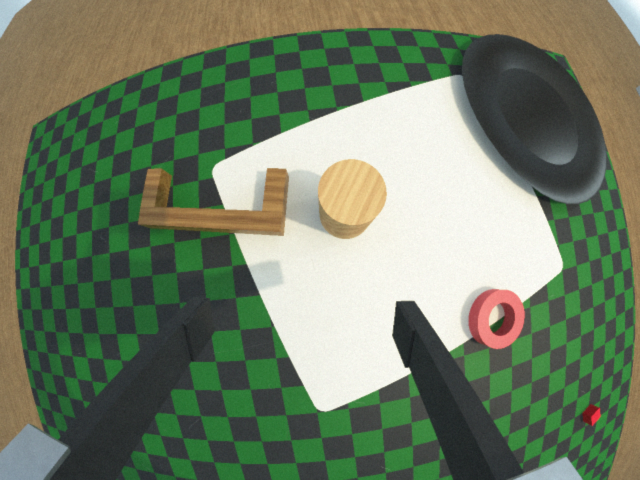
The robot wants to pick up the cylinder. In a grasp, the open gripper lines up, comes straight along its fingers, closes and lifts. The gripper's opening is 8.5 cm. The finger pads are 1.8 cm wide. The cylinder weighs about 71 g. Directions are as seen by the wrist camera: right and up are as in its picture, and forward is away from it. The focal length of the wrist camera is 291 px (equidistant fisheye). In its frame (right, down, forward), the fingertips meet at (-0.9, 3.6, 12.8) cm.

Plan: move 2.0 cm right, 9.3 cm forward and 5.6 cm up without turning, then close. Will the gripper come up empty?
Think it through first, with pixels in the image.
Open fingertips: (279, 213) and (389, 213)
Their height above the table: 4.0 cm
Way in: clear.
The fingers overlap it by 3.2 cm from their tips.
Width at the pads: 4.6 cm
Once gripped, the pads press on it head-on.
Weight: about 71 g
Center of mass: (348, 203)
The pads can hold that.
Answer: No.
